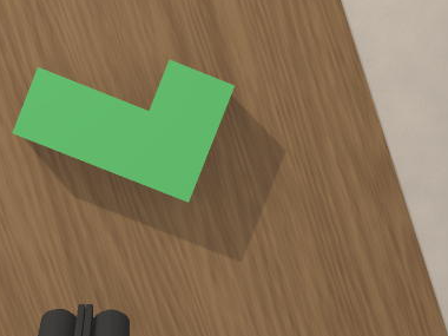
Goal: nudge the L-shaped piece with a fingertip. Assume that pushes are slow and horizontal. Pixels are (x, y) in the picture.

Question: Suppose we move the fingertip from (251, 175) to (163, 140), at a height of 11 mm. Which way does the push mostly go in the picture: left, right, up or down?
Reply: left

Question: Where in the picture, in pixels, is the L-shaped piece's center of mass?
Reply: (131, 127)

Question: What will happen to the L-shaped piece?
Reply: It slides along with almost no turn.
